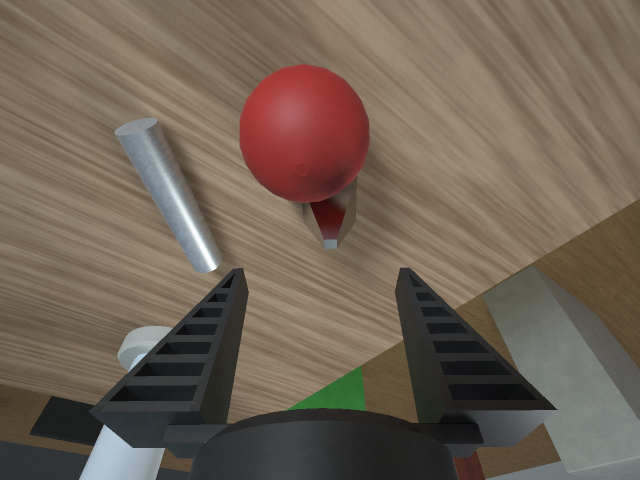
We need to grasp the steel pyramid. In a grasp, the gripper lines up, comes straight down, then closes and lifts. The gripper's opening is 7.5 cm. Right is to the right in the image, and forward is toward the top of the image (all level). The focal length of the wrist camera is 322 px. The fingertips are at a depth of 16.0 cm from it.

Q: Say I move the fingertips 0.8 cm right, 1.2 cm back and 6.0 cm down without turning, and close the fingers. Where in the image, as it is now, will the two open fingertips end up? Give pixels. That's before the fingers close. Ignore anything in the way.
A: [276, 223] and [389, 222]

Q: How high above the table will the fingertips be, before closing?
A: 2.2 cm

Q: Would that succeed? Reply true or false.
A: true
